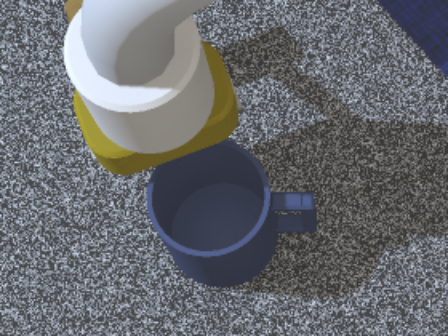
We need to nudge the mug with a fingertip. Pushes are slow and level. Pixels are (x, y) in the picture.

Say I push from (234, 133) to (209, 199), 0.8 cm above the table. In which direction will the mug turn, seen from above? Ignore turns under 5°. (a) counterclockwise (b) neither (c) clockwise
a
